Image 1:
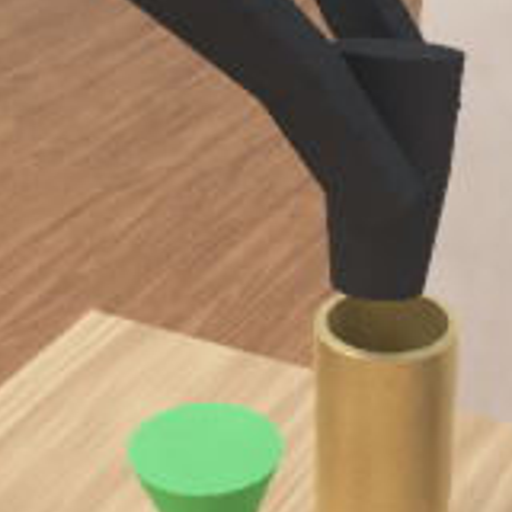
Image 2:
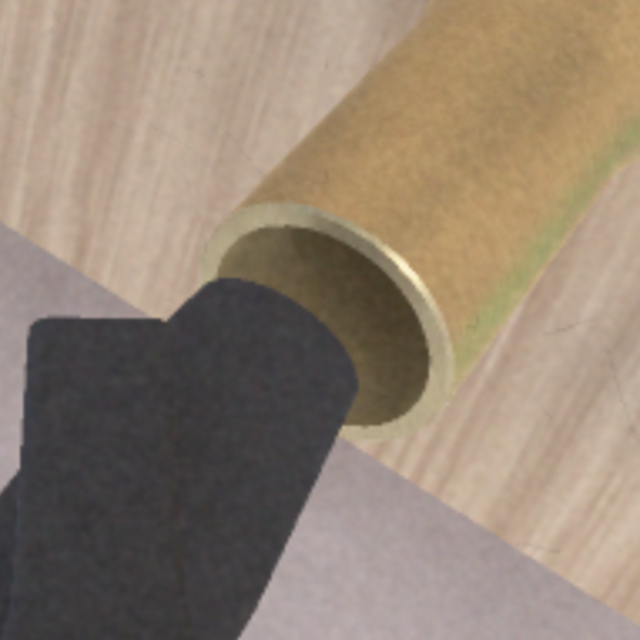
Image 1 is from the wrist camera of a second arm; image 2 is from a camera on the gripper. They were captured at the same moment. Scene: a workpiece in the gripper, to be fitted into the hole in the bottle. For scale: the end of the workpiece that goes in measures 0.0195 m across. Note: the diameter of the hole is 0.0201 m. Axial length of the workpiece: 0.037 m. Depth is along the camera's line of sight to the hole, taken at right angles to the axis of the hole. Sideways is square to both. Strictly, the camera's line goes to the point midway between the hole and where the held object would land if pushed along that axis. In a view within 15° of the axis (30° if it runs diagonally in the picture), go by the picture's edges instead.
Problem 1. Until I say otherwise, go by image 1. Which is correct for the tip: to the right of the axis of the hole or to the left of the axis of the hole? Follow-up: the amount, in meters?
0.002 m left
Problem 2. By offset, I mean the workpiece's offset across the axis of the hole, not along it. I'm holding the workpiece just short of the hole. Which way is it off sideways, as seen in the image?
Left.
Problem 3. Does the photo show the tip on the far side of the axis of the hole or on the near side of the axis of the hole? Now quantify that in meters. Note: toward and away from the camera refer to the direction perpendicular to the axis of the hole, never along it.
0.005 m to the near side
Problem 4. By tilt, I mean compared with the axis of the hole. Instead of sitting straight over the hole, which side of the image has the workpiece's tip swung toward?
Left
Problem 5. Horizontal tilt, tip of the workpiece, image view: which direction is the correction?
Right
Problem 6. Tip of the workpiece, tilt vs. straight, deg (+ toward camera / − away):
12°
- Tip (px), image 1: x=377, y=286
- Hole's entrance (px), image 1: x=387, y=320
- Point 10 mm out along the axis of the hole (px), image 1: x=389, y=266
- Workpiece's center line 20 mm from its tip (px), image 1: x=387, y=161
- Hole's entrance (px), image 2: x=319, y=328
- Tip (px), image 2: x=274, y=346
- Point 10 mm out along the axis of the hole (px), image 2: x=258, y=399
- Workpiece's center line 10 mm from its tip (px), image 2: x=207, y=441
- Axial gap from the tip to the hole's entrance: 0.009 m
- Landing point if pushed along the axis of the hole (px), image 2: x=331, y=280
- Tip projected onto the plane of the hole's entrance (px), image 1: x=376, y=337
